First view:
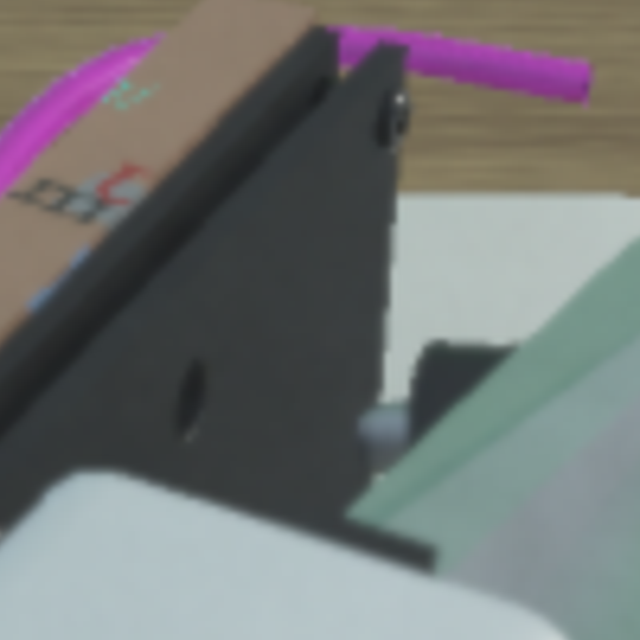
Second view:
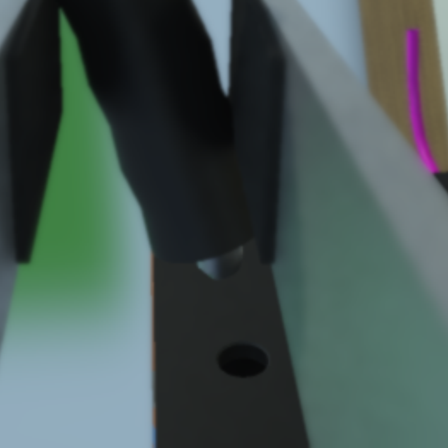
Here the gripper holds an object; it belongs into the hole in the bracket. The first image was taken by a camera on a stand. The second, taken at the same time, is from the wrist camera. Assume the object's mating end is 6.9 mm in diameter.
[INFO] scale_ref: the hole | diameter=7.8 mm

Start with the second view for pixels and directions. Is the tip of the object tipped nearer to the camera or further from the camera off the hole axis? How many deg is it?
2° nearer

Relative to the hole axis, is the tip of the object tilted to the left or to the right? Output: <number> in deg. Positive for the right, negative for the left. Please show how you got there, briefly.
Tip at [224, 269]
30 mm back along its center line: [157, 82]
If it were straight, that would be at [213, 76]
The difference has a component of 56.8 px to the left
At about 7.41 px/mm, that's 56.8 / 7.41 = 7.7 mm
Its rear end leans asin(7.7 / 30) = 15° that way, so its tip points to the right
=> 15

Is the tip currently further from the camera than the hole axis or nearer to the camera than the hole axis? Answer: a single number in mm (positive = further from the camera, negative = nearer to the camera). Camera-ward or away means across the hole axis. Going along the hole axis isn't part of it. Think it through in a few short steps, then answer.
The second view: tip at [224, 269], hole at [243, 358]
The first view: tip at [365, 439], hole at [191, 400]
Let g be the gap along the axis, d the offset away from the second view's camera, and s the offset to the right in the second view
s ≈ -2.0 mm
In the second view it looks 12.1 mm out along the axis: 0.78 g + 0.63 d + 0.01 s = 12.1
In the first view it looks 16.3 mm out along the axis: 0.95 g + 0.28 d + 0.14 s = 16.3
Solving: g = 18.6 mm, d = -3.7 mm
=> -3.7

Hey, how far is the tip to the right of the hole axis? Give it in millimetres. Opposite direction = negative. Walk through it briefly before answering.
Tip at [224, 269], hole at [243, 358]
Gap along the axis ≈ 18.5 mm
Pushed straight in, it lands at [230, 375]
Its miss has a component of 13.2 px to the left
Scale that way ≈ 6.56 px/mm
Offset = 13.2 / 6.56 = 2.0 mm
=> -2.0
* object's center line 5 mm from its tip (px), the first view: [416, 438]
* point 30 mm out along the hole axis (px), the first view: [494, 473]
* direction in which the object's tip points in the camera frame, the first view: [-0.95, 0.01, 0.31]
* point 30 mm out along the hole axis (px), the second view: [233, 185]
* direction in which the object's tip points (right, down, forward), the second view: [0.33, 0.91, 0.24]
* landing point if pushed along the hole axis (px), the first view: [178, 395]
